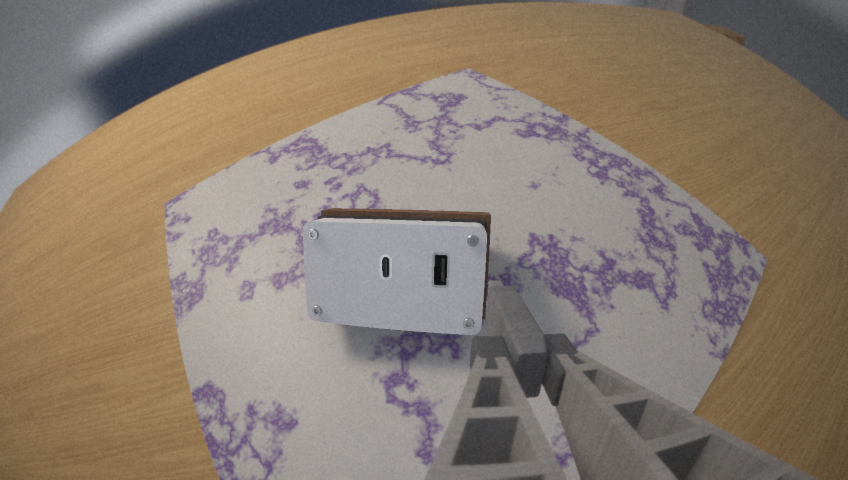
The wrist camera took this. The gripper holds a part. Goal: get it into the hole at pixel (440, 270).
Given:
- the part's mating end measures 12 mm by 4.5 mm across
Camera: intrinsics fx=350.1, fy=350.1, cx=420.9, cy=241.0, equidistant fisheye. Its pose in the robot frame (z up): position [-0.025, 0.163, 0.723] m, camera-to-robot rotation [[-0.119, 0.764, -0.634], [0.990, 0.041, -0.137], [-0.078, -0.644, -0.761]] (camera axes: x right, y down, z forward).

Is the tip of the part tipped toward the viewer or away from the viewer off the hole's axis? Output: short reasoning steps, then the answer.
Tip at (493, 295)
50 mm back along its center line: (528, 372)
If it were straight, that would be at (504, 360)
The difference has a component of 12.5 px away from the viewer
At about 3.67 px/mm, that's 12.5 / 3.67 = 3.4 mm
Its back end leans asin(3.4 / 50) = 4° that way, so its tip points toward the viewer
=> toward
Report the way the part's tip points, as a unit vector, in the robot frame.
[-0.80, -0.12, -0.59]
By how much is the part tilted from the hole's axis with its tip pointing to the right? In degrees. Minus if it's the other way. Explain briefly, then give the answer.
Tip at (493, 295)
50 mm back along its center line: (528, 372)
If it were straight, that would be at (504, 360)
The difference has a component of 25.5 px to the right
At about 4.13 px/mm, that's 25.5 / 4.13 = 6.2 mm
Its back end leans asin(6.2 / 50) = 7° that way, so its tip points to the left
=> -7
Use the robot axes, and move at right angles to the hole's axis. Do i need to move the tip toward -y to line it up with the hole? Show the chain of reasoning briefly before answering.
Move to the right ≈ -21.1 mm, along [0.01, 1.00, -0.01]
Move away from the viewer ≈ -4.9 mm, along [0.65, -0.02, -0.76]
y: -21.1 × 1.0 + -4.9 × -0.02 = -21.0 mm
=> yes
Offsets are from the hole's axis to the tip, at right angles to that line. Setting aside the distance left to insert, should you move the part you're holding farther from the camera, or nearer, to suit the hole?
Nearer
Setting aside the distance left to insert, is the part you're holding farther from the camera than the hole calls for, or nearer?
Farther
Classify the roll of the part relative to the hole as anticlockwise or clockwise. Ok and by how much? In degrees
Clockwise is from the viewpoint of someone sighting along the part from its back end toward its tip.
0 degrees
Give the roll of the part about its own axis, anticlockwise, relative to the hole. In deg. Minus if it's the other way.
0
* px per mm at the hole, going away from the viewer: 2.4
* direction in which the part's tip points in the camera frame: [0.02, -0.23, 0.97]
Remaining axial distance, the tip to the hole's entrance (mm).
Unclear when looking along the axis: about 4 to 20 mm. A look from the side would settle it.
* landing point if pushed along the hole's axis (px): (491, 285)
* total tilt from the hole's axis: 8 degrees
